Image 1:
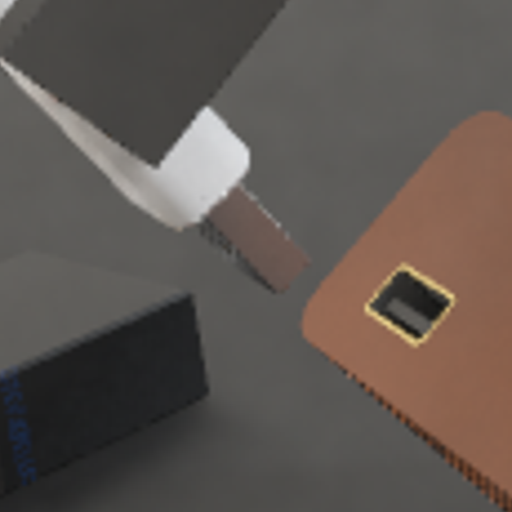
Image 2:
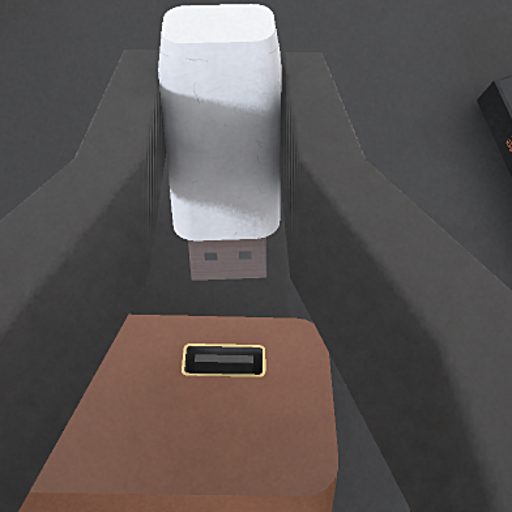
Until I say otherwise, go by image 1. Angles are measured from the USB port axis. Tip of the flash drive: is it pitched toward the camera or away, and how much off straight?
Away, 3°

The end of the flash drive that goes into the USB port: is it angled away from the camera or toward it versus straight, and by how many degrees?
Away from the camera, 3°

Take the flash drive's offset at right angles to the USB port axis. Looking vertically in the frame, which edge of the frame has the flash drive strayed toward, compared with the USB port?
The bottom edge

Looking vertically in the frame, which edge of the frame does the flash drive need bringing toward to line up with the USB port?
The top edge

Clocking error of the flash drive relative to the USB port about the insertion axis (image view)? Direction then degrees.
CCW 2 deg

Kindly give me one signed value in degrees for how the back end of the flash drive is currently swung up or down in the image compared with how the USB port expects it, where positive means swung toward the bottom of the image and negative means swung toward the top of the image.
-5°

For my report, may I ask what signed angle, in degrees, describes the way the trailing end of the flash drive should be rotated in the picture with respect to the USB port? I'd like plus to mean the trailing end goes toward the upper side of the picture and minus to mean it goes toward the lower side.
-5°
